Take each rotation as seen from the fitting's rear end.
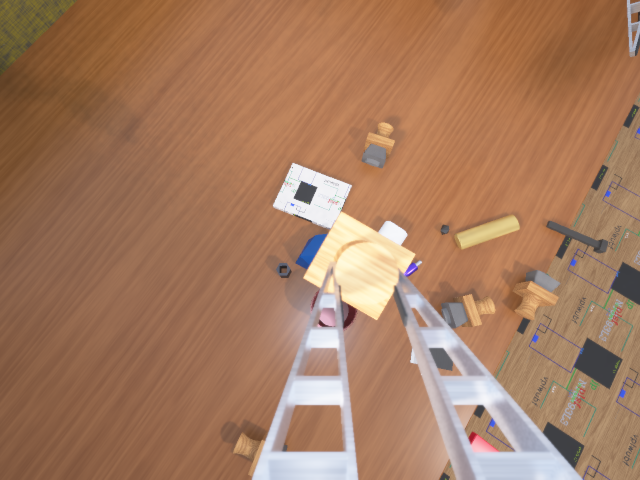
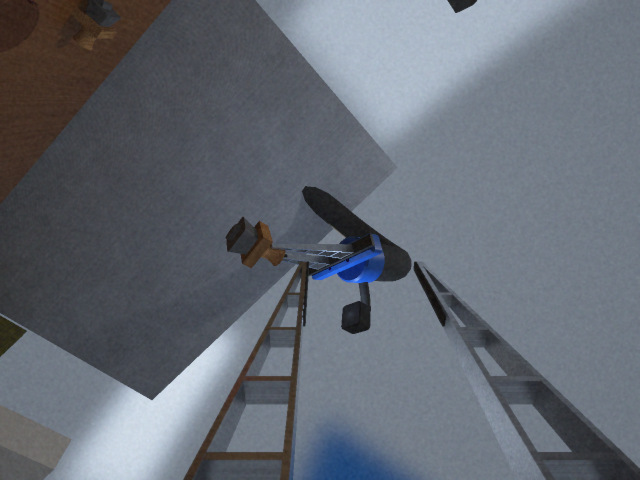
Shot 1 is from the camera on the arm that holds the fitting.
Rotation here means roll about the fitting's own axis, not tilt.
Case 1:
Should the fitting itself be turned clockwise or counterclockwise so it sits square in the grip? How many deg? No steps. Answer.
counterclockwise, 30 deg
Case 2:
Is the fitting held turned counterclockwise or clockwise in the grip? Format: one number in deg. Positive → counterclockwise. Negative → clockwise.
-30
